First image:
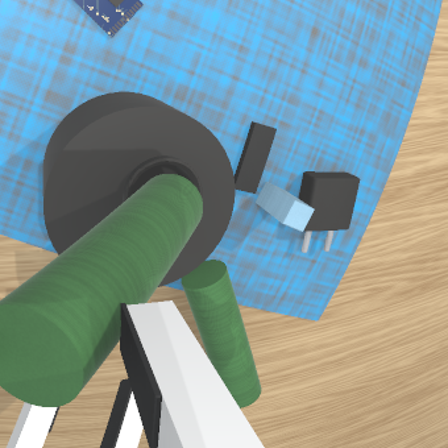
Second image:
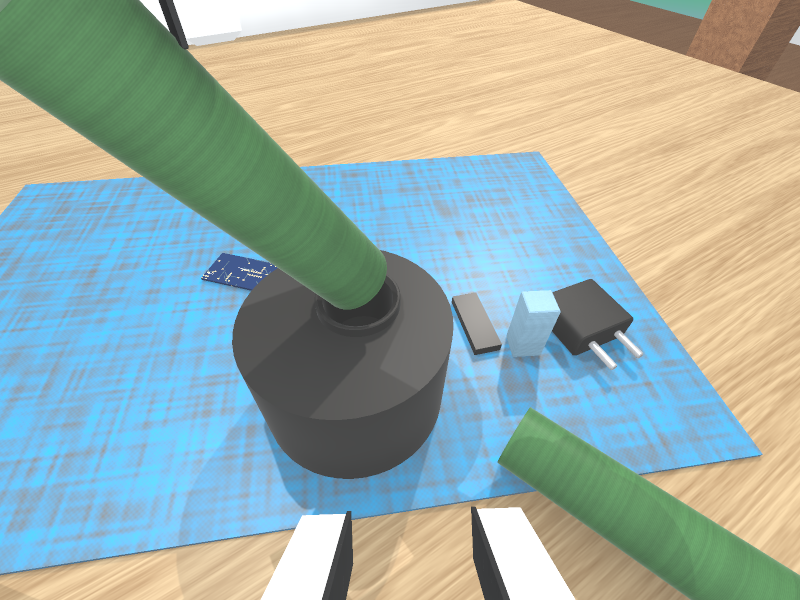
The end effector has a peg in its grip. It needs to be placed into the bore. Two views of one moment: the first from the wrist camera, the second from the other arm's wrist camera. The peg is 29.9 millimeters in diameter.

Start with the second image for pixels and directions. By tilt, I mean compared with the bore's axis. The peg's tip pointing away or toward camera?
away
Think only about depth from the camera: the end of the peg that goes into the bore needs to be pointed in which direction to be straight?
Toward the camera
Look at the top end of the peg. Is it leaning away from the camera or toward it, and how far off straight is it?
Toward the camera, 12 degrees
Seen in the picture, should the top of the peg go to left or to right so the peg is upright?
right
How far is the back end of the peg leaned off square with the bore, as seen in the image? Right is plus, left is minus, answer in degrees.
-28°
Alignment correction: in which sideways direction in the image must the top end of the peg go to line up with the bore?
Right
